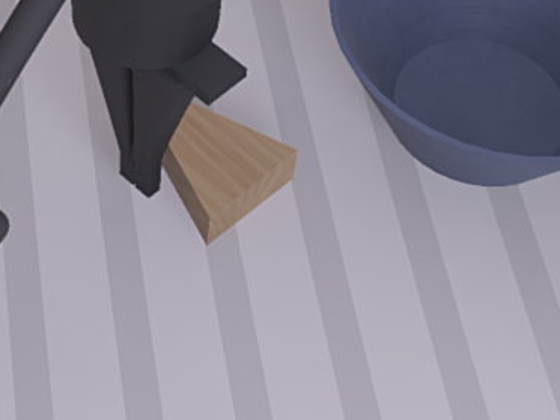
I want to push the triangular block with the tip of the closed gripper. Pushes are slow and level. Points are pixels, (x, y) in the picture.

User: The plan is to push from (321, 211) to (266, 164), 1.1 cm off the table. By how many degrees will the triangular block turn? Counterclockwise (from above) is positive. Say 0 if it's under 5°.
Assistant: 17
